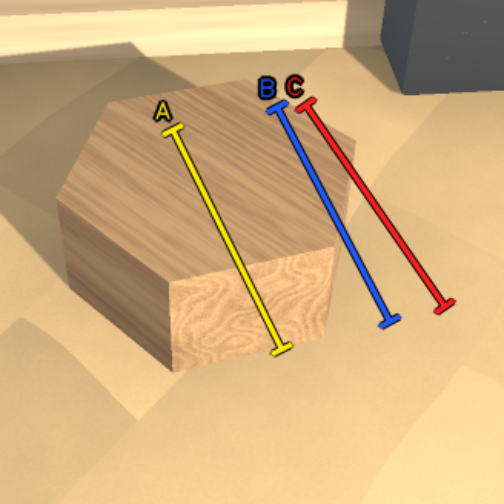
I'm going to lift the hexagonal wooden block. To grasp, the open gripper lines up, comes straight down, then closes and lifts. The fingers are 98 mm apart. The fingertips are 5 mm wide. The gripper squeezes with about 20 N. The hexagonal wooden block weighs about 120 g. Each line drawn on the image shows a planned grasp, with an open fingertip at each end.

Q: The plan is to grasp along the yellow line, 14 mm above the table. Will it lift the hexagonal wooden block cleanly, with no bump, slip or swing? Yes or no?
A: Yes
